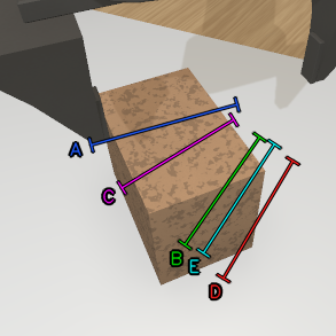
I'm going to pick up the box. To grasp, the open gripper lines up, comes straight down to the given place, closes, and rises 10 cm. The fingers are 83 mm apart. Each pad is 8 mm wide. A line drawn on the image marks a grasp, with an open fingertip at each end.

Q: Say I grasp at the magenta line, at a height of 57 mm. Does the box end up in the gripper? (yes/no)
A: yes
